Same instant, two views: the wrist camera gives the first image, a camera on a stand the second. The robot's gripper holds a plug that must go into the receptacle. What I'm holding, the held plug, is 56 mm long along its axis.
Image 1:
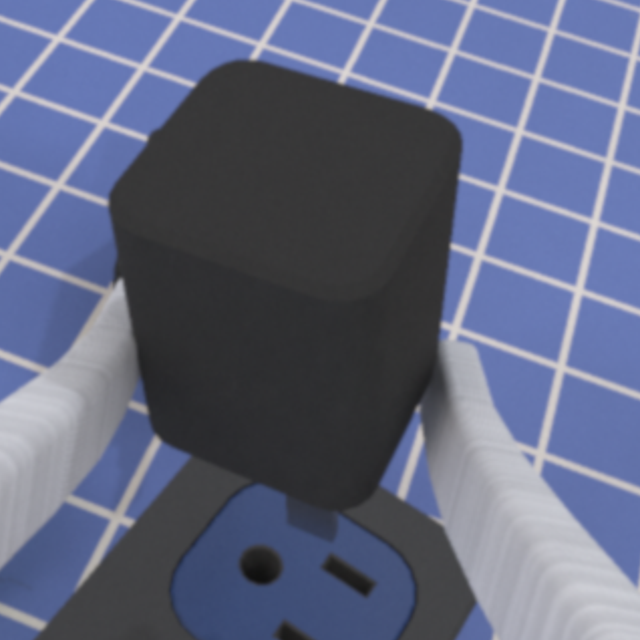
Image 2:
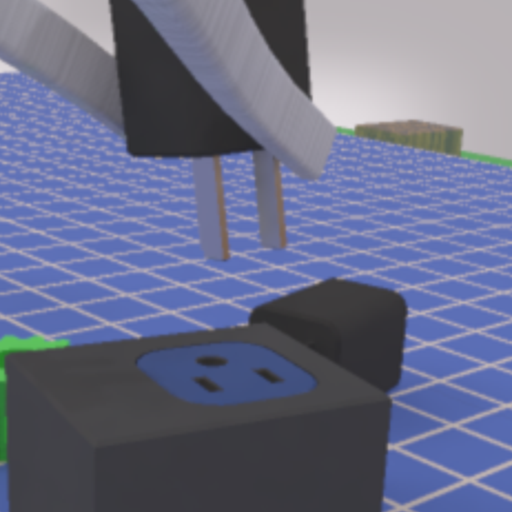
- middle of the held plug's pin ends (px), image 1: (297, 475)
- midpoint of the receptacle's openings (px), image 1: (295, 588)
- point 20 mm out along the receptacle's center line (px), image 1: (318, 518)
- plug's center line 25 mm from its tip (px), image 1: (293, 359)
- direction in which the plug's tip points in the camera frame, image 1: [0.04, 0.67, 0.74]
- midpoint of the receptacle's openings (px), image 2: (225, 370)
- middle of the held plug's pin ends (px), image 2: (230, 251)
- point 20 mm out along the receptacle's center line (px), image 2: (230, 267)
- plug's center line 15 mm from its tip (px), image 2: (222, 170)
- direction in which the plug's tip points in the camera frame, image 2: [0.09, 0.96, 0.25]
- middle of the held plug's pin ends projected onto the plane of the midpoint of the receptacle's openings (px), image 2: (225, 360)
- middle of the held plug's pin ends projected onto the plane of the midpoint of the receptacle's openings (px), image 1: (274, 552)

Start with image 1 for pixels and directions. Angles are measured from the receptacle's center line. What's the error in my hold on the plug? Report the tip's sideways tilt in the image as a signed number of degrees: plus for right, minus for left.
9°

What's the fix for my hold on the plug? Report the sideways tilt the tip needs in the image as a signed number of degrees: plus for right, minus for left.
-9°

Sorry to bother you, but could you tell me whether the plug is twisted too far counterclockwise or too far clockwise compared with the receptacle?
Counterclockwise

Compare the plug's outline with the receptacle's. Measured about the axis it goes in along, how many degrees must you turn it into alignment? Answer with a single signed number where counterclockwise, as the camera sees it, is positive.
-7 degrees

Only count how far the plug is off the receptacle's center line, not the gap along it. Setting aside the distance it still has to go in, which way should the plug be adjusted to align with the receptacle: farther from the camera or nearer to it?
Nearer
